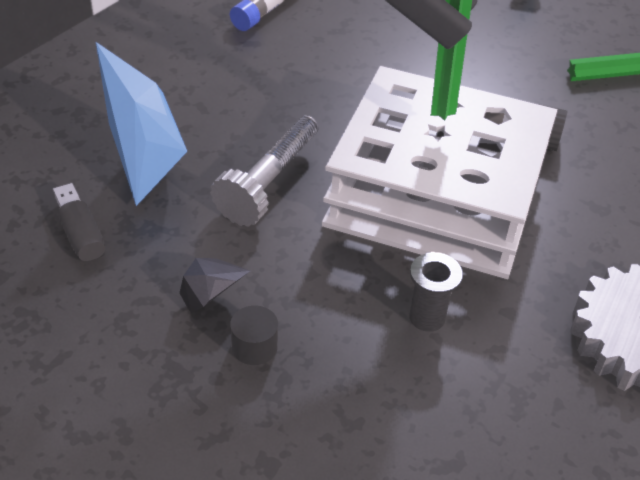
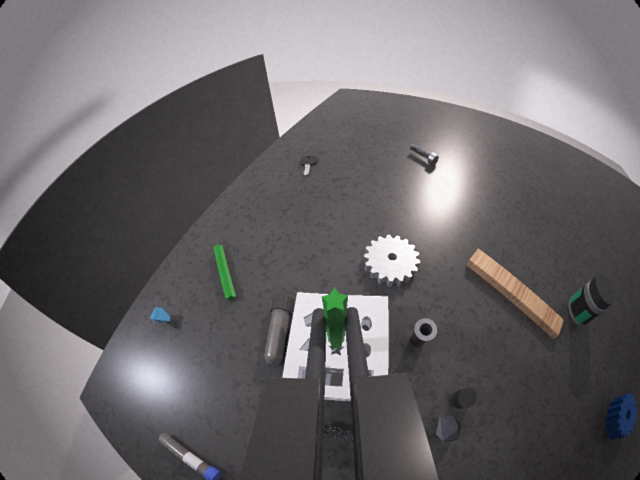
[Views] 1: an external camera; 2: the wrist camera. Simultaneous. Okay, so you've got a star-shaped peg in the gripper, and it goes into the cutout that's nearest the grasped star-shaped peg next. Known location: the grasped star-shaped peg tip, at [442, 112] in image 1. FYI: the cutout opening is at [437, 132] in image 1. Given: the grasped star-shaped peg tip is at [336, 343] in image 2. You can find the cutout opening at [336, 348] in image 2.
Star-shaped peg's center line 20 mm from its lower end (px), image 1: [447, 72]
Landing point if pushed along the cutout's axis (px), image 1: [438, 133]

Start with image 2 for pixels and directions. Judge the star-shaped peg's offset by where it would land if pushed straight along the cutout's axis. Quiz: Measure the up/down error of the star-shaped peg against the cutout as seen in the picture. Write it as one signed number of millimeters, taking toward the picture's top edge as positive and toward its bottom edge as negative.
+0.8 mm
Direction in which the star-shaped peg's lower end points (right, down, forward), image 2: [0.07, 0.61, 0.79]
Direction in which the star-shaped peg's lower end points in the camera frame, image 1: [0.00, 0.68, 0.73]

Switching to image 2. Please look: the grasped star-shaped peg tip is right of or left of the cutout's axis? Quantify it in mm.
0.4 mm right
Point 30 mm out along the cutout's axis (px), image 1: [447, 71]
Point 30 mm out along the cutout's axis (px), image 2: [334, 336]
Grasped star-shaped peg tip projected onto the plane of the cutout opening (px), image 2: [336, 347]
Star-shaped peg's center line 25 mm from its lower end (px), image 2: [336, 333]

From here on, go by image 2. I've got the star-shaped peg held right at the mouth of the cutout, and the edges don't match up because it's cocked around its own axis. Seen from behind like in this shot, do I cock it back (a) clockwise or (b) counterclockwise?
a

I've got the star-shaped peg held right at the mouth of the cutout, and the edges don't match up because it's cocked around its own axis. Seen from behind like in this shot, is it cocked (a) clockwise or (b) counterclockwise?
b

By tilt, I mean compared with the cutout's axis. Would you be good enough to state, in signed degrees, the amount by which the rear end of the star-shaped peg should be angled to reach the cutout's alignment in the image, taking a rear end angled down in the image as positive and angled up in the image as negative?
-2°
